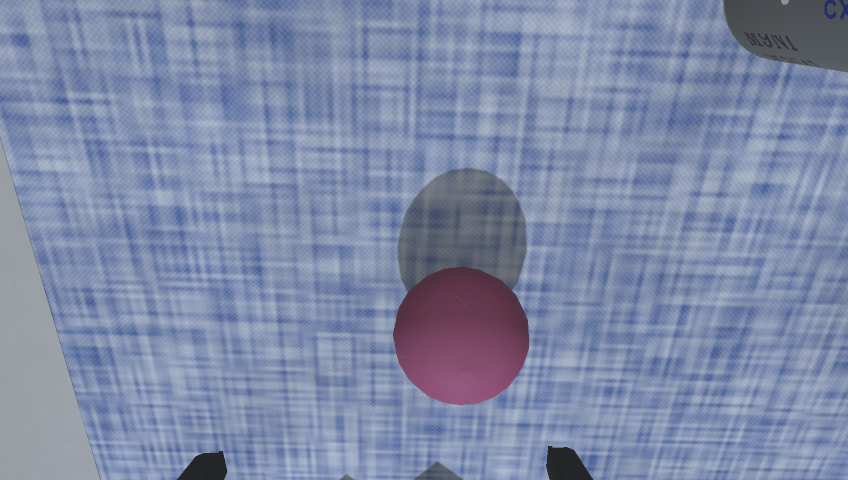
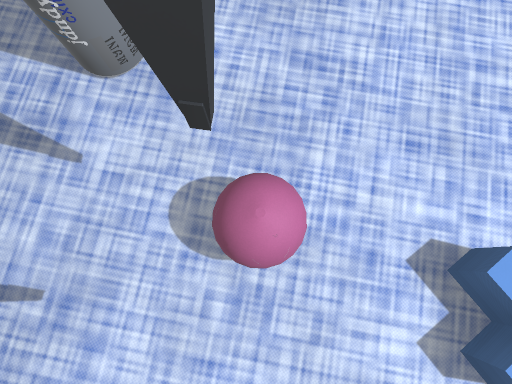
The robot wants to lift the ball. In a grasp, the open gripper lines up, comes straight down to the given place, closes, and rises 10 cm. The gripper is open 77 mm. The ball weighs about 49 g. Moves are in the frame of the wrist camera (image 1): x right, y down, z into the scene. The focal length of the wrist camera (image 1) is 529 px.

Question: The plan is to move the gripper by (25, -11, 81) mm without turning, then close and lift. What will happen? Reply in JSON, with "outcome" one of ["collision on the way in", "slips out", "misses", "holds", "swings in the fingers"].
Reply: {"outcome": "holds"}

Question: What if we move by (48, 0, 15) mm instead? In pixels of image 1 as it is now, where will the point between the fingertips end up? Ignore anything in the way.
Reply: (570, 435)

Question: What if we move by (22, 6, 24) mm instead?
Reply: (470, 445)

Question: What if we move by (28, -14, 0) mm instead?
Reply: (501, 401)
